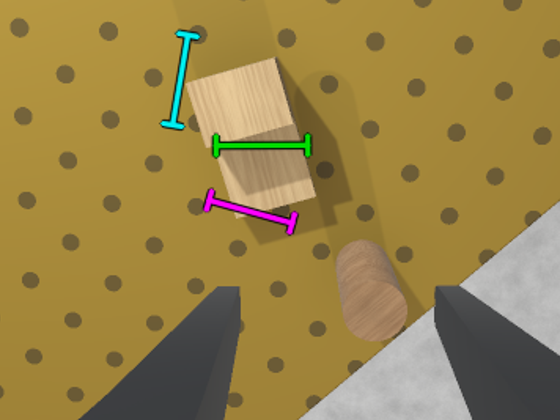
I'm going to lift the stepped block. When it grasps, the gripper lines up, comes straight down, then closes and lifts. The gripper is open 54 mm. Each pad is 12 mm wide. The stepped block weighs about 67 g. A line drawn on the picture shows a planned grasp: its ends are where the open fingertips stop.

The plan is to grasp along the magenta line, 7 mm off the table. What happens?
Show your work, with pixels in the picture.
Open fingertips: (209, 200) and (292, 223)
Way in: clear.
The fingers overlap it by 8 mm from their tips.
They meet a corner or a slope.
That's too steep for friction to hold.
Answer: It slips out as the fingers close.
